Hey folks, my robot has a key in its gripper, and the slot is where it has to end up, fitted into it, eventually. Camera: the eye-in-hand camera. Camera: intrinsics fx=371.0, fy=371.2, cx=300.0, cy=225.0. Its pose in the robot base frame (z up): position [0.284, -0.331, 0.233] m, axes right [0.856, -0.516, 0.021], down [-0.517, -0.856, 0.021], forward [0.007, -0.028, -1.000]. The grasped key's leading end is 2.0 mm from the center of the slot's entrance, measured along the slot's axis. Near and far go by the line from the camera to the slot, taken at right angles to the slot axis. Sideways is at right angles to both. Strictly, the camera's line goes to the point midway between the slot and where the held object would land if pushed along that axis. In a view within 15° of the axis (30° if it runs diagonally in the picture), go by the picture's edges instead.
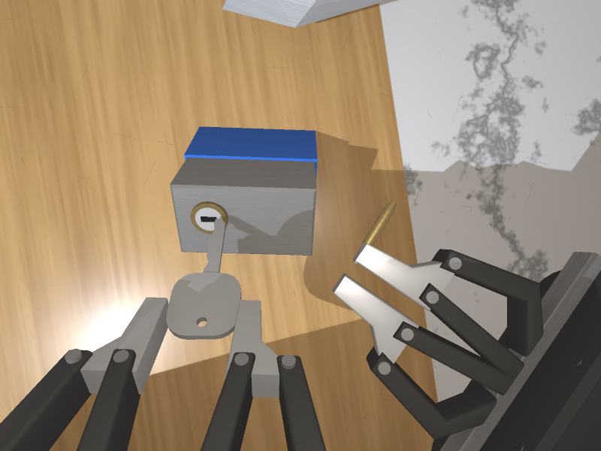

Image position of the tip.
(218, 220)
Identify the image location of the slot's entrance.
(208, 219)
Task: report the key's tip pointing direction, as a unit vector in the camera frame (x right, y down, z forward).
[-0.02, -0.76, 0.65]
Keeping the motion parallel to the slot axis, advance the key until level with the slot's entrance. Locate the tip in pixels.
(219, 217)
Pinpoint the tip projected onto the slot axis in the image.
(208, 221)
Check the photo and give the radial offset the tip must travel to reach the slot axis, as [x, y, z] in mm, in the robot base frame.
[-4.9, 2.1, -0.6]
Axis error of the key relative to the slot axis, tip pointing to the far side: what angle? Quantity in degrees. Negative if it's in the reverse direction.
-14.5
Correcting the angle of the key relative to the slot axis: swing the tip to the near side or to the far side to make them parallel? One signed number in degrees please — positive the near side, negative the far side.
-14.5
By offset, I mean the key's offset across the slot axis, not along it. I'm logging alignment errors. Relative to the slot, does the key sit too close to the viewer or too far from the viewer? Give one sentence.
It sits too close to the viewer.
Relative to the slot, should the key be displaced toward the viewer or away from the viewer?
Away from the viewer
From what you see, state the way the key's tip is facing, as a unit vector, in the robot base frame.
[0.37, 0.64, -0.67]
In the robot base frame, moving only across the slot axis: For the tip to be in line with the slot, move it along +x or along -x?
-x
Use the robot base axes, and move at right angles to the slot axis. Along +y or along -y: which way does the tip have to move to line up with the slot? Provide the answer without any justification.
+y
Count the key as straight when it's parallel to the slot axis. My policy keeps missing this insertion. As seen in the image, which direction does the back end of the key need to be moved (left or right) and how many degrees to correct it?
Left, 7.7 degrees
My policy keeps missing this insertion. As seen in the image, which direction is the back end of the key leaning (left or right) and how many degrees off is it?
Right, 7.7 degrees
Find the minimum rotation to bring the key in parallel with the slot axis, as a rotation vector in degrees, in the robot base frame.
[-15, 7, -1]
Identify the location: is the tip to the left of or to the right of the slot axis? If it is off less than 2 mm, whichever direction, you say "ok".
right
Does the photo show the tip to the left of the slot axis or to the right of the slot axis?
right
